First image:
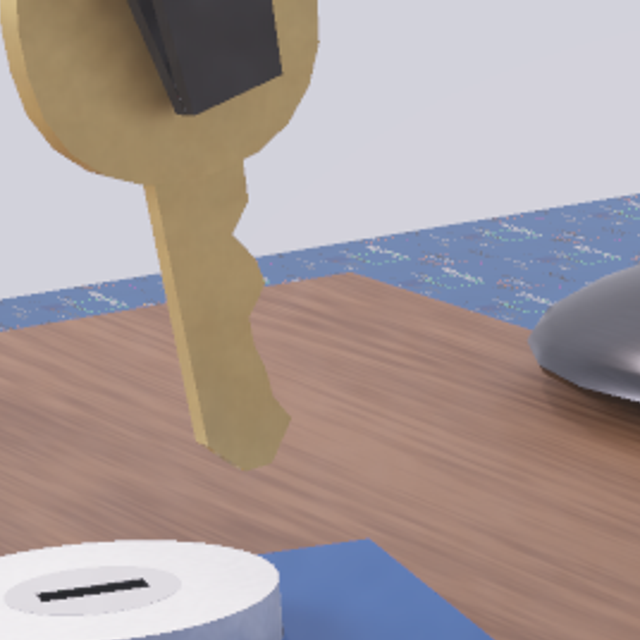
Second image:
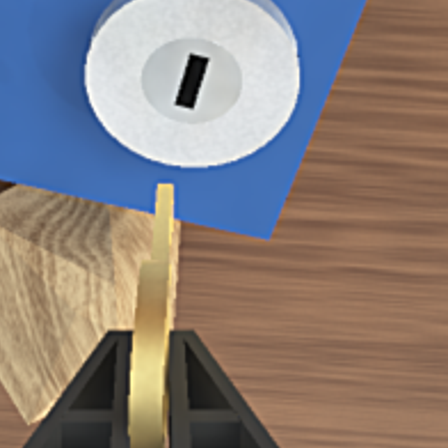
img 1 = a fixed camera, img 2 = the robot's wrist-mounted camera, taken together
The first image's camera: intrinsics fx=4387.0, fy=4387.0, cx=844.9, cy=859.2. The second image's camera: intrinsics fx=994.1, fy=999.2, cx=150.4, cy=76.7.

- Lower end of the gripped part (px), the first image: (253, 465)
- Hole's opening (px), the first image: (92, 590)
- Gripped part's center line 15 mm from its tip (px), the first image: (216, 283)
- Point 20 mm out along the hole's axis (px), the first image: (67, 342)
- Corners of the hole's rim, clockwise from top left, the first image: (34, 594), (142, 578), (150, 587), (42, 603)
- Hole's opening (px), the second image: (191, 81)
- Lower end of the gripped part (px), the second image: (165, 196)
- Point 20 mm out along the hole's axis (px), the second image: (186, 172)
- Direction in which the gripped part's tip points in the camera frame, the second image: [0.05, -0.44, 0.89]
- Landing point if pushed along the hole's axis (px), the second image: (168, 159)
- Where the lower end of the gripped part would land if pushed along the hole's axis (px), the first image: (261, 565)

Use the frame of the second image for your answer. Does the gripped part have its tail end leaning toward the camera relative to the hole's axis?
Yes

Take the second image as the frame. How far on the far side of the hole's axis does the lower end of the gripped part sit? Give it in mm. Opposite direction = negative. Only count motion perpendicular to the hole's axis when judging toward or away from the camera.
13.7

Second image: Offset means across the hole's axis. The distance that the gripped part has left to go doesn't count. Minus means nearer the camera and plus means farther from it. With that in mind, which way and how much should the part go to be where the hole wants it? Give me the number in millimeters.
-13.7 mm

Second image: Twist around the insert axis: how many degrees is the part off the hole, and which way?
13°, counterclockwise

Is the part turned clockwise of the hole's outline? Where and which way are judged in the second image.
No.

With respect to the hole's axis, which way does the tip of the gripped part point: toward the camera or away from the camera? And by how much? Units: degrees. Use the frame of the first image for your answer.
Away, 2°

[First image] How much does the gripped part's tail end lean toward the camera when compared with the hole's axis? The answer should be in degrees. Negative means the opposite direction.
2
